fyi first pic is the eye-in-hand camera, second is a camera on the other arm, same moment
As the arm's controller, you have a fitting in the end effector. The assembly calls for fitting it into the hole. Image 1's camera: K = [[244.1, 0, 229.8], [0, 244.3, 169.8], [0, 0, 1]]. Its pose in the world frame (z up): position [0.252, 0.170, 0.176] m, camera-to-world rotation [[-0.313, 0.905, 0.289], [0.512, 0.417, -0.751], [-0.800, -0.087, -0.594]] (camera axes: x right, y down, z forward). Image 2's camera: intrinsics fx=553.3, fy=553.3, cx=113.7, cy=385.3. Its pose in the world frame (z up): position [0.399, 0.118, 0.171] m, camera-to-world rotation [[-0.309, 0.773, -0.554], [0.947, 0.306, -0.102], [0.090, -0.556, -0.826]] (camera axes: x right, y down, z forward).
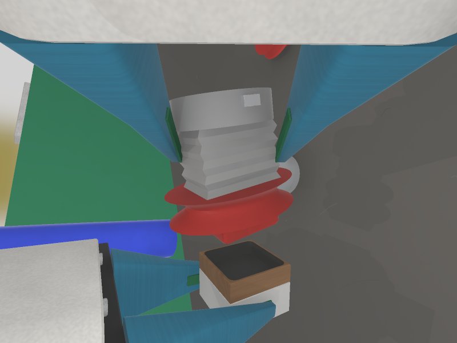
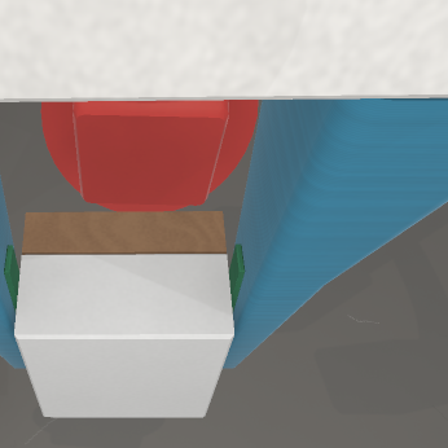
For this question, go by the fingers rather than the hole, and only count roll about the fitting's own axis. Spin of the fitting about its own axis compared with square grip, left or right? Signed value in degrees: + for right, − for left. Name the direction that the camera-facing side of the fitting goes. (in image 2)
30.5
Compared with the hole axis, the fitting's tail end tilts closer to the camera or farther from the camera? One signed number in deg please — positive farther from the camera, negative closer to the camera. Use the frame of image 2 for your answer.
-9.2
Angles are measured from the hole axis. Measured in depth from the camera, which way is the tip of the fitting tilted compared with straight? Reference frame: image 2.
Away from the camera
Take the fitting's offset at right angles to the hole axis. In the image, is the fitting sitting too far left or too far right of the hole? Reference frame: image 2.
Right
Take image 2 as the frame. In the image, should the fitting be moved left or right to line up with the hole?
Left
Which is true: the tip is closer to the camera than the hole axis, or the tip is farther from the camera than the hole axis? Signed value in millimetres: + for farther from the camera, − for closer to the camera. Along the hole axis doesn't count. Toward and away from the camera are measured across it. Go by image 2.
-6
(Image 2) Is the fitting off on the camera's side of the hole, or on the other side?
the camera's side
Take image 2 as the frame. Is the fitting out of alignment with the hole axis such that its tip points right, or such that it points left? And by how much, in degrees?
1.7° left
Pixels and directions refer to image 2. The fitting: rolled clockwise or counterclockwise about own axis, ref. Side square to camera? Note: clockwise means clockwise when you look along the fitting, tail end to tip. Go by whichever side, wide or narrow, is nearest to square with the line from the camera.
counterclockwise
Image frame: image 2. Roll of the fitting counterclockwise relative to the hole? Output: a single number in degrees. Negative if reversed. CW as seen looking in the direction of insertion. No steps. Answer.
0.8
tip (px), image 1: (236, 222)
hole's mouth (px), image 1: (242, 257)
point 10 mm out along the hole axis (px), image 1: (242, 238)
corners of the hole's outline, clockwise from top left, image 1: (202, 252), (250, 240), (286, 263), (231, 281)
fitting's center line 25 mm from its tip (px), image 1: (229, 168)
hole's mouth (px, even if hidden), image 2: (123, 269)
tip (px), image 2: (146, 165)
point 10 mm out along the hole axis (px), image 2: (123, 228)
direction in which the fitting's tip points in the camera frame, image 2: [-0.03, 0.96, -0.27]
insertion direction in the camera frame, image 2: [-0.01, 0.91, -0.42]
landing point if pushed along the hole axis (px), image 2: (148, 248)
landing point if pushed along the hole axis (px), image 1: (236, 265)
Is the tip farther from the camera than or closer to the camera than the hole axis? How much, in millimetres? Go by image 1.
7 mm closer
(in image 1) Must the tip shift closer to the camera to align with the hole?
no
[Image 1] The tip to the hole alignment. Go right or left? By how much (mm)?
3 mm right
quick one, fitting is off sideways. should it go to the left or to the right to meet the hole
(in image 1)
to the right
